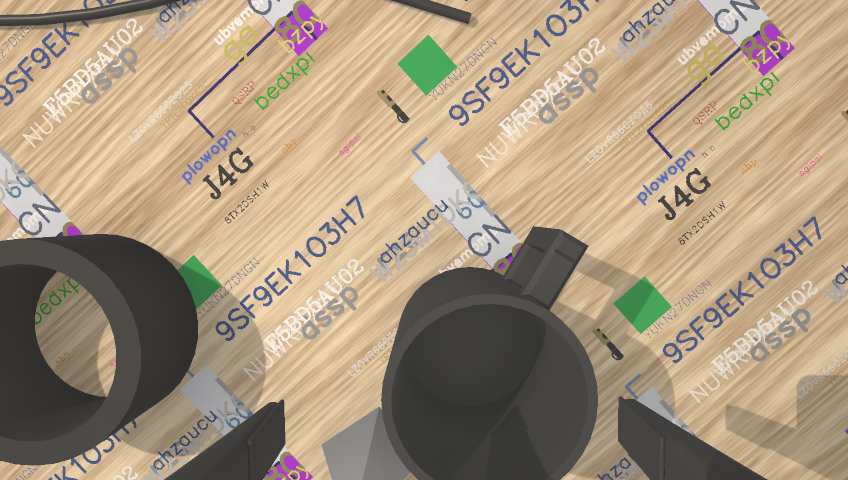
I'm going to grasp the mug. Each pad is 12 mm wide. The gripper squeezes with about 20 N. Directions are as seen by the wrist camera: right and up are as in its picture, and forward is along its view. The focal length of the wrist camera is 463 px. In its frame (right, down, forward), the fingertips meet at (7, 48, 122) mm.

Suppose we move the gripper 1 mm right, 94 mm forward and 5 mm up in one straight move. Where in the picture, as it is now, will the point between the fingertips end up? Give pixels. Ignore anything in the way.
(441, 330)

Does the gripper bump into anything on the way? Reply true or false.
true

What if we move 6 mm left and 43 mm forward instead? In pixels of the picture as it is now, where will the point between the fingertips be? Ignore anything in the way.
(426, 373)

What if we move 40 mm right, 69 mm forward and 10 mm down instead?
(538, 379)

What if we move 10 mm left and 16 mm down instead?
(412, 478)

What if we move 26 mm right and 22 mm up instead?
(549, 335)

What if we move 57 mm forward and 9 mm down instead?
(442, 386)

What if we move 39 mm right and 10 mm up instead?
(599, 382)

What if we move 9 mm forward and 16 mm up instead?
(448, 351)
